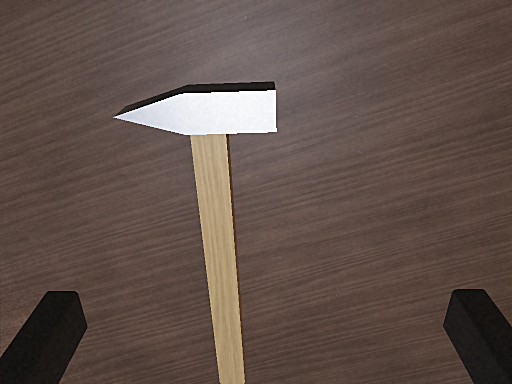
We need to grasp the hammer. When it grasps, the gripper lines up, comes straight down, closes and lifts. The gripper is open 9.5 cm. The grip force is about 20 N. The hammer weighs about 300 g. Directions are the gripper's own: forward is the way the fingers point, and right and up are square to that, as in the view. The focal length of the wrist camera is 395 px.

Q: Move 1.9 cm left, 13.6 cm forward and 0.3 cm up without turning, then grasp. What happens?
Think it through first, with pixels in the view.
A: Open fingertips: (145, 132) and (313, 131)
Their height above the table: 1.1 cm
Way in: clear.
The fingers overlap it by 1.1 cm from their tips.
Width at the pads: 4.8 cm
Once gripped, the pads press on it head-on.
Weight: about 300 g
Center of mass: (214, 136), 0.7 cm horizontally from the middle of where it's gripped
The pads can hold that.
Answer: It's held firmly, and lifts cleanly.
